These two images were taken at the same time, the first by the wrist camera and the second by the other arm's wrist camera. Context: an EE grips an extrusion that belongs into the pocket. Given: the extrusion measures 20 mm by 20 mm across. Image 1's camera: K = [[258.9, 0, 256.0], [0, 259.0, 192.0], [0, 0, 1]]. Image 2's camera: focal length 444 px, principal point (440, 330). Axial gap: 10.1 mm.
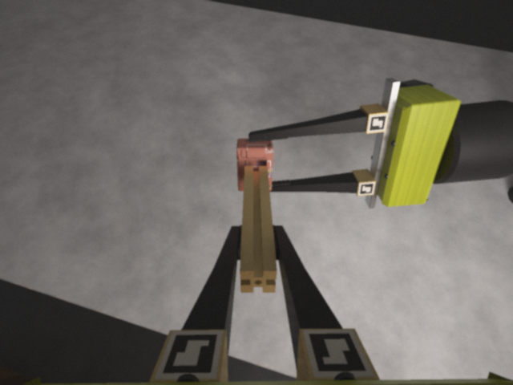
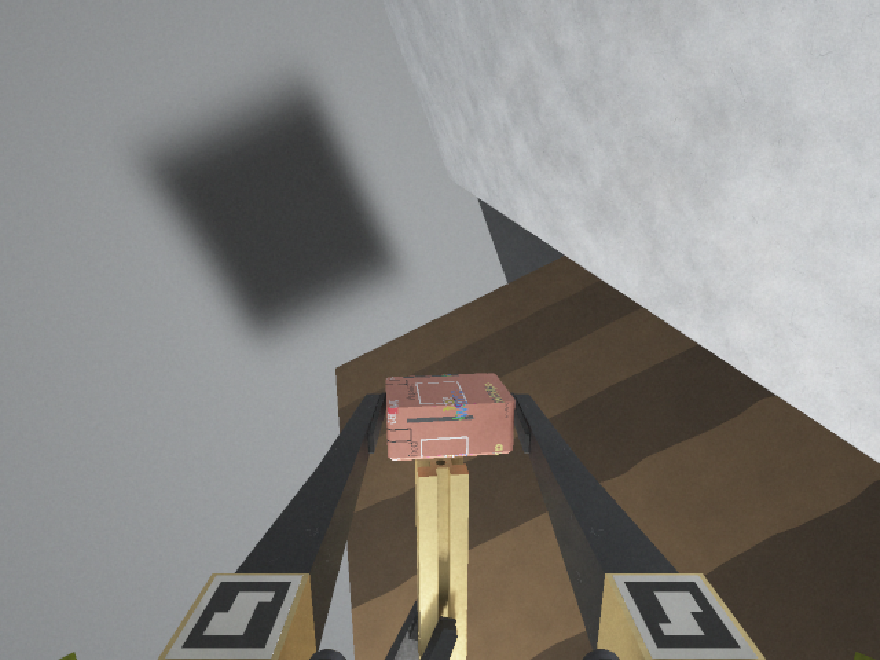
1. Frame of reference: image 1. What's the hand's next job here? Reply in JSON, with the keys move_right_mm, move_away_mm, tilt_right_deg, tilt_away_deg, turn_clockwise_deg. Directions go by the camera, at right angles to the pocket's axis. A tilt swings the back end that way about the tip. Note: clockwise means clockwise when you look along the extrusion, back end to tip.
{"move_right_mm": 0.0, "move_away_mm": 0.0, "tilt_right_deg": 0, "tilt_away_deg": 0, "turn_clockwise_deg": 0}
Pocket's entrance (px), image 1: (255, 169)
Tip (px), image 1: (255, 175)
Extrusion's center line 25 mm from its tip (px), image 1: (256, 191)
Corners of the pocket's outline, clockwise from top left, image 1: (244, 159), (267, 160), (266, 178), (245, 178)
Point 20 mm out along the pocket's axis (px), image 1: (256, 181)
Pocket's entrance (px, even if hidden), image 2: (440, 440)
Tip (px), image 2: (440, 462)
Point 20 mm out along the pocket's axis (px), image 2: (440, 483)
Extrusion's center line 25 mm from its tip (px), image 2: (440, 515)
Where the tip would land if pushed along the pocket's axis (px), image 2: (440, 440)
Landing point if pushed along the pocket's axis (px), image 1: (255, 169)
